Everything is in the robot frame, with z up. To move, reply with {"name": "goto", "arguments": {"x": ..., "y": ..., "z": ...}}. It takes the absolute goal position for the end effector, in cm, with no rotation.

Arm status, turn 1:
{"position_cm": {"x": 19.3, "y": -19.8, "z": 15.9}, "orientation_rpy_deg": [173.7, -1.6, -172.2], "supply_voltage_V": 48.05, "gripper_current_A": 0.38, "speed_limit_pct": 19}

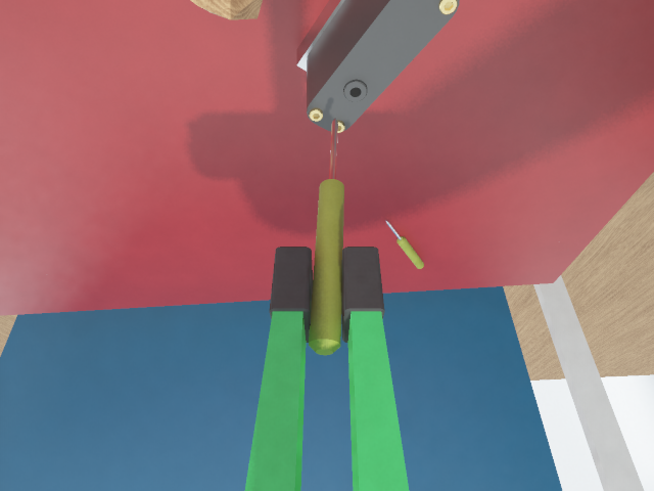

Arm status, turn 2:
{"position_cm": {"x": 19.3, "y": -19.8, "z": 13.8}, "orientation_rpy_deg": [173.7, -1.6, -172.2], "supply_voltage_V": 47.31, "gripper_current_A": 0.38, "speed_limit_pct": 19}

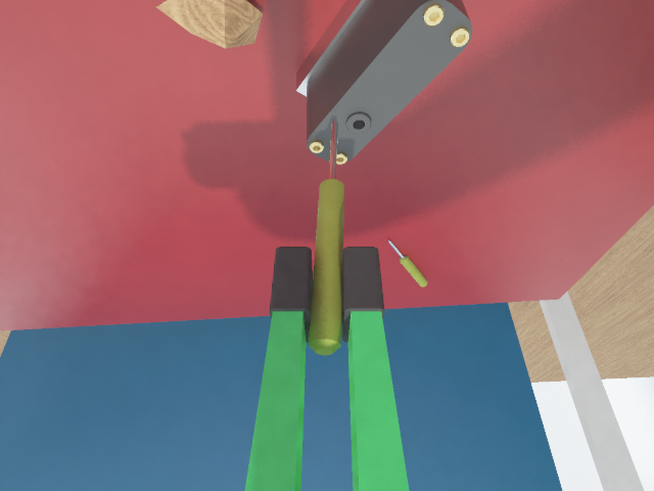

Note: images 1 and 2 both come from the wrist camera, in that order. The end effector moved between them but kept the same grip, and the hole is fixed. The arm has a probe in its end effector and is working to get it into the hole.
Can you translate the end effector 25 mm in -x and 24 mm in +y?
{"name": "goto", "arguments": {"x": 16.8, "y": -17.4, "z": 13.8}}
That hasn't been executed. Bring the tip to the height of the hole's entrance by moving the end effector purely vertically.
{"name": "goto", "arguments": {"x": 19.3, "y": -19.8, "z": 13.8}}
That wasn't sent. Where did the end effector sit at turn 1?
{"x": 19.3, "y": -19.8, "z": 15.9}
